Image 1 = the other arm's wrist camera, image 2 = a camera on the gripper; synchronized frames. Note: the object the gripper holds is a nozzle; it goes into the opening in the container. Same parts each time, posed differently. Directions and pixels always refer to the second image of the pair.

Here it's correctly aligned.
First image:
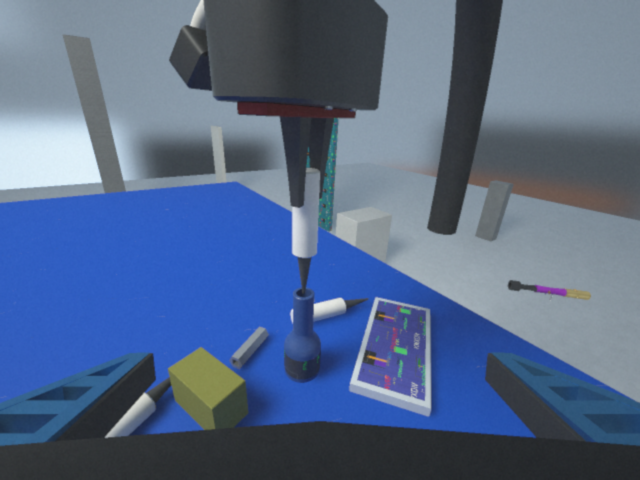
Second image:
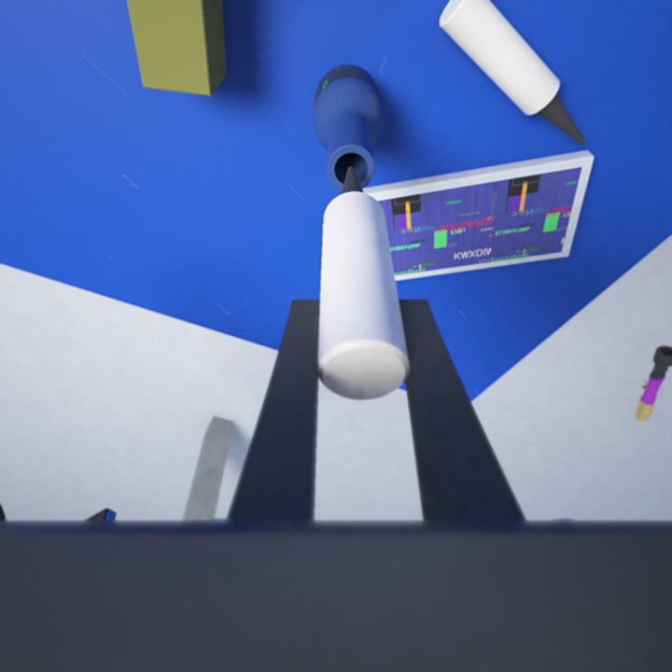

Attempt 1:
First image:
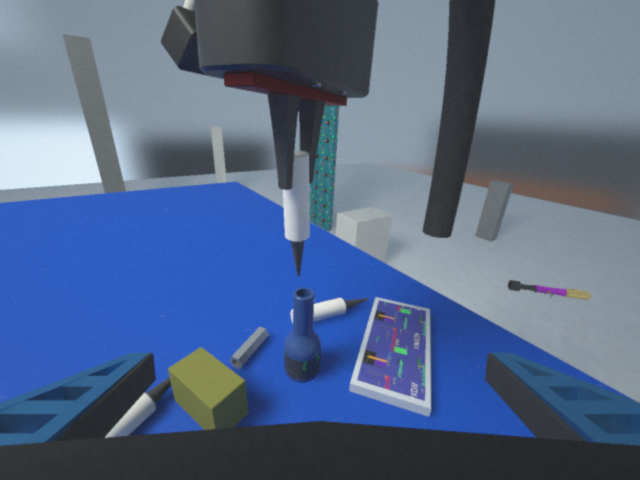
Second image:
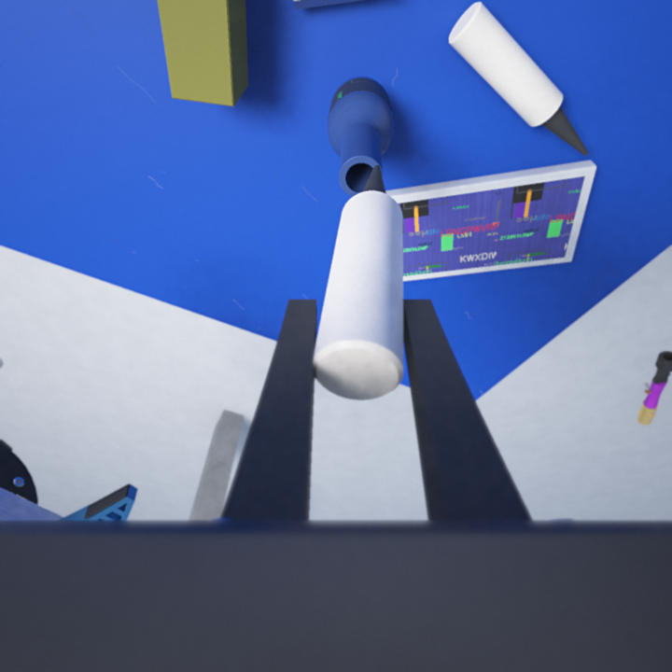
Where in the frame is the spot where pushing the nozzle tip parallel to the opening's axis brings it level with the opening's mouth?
(376, 156)
